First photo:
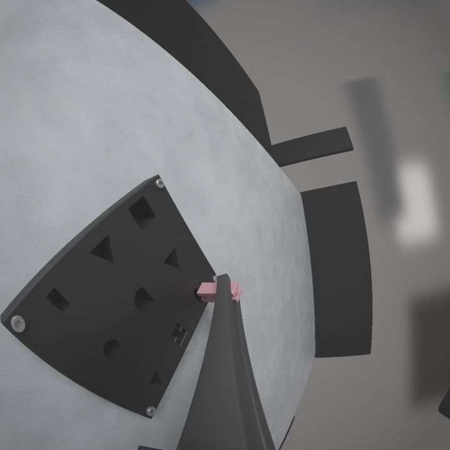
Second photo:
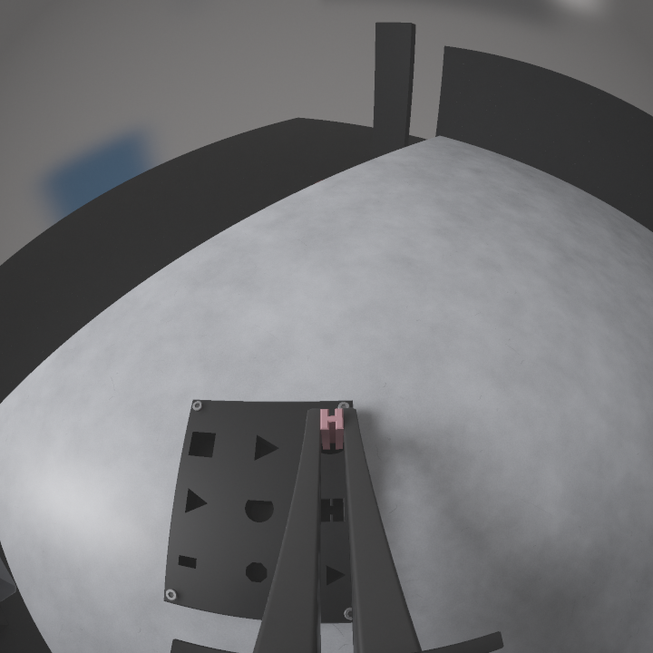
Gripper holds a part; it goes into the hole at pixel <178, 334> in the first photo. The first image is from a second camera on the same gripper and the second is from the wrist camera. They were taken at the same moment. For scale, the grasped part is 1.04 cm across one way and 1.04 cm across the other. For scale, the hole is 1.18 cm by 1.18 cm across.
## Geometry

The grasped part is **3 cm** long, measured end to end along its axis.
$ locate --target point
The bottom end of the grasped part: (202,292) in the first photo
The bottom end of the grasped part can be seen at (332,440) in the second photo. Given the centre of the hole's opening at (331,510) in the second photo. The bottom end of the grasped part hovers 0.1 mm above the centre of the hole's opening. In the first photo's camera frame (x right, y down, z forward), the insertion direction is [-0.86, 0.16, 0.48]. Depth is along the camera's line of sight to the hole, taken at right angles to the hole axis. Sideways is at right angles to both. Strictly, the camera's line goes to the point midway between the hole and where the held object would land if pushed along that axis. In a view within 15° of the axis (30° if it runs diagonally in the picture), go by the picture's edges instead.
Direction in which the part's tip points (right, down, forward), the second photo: [0.03, 0.66, 0.75]
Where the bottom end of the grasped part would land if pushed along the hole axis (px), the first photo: (201,292)
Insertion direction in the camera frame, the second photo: [0.03, 0.66, 0.75]
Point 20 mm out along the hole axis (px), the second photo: (331,504)
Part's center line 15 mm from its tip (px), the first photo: (219,292)
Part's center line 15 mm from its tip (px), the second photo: (332,430)
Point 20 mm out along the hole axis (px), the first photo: (204,339)

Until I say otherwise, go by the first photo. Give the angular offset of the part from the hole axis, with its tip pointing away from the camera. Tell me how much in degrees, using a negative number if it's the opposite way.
0
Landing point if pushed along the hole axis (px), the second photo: (332,440)

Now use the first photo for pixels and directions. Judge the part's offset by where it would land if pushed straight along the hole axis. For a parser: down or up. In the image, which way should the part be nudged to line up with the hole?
down

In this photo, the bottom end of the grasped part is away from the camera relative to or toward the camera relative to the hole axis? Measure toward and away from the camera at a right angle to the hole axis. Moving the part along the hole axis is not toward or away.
Away

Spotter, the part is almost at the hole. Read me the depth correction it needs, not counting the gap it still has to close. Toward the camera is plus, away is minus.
+21 mm

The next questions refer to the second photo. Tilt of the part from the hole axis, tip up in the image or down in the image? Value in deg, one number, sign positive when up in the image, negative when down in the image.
0
